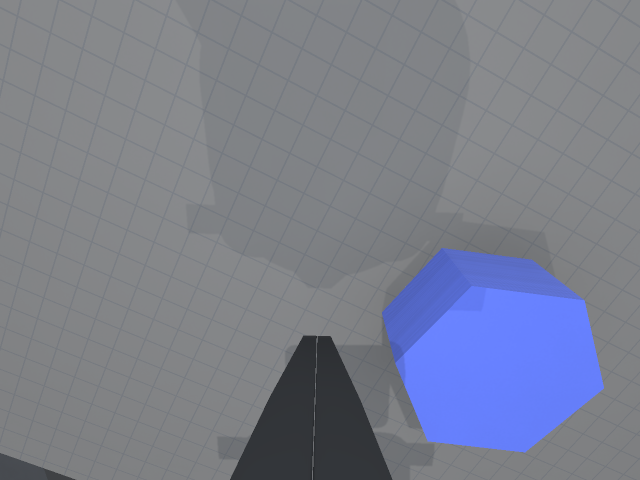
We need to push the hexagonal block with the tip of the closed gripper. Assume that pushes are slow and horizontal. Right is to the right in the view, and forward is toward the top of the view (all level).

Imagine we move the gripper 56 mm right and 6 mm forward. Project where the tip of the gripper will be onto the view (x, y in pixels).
(497, 326)

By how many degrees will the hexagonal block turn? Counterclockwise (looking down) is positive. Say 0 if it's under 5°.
-25
